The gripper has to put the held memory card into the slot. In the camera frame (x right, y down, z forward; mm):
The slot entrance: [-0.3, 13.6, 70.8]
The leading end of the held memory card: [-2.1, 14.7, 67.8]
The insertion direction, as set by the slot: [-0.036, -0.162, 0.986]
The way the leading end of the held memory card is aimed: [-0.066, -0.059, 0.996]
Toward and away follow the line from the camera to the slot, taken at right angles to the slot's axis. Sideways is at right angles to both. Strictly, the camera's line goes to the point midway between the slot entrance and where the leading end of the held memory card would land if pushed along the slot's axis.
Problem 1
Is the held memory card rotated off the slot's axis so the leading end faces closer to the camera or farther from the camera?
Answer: Farther
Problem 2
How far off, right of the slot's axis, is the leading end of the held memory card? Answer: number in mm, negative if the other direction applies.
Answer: -1.9
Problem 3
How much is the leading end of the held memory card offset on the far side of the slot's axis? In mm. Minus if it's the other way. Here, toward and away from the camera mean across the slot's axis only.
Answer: 0.5
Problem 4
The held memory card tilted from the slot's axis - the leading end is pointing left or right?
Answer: Left
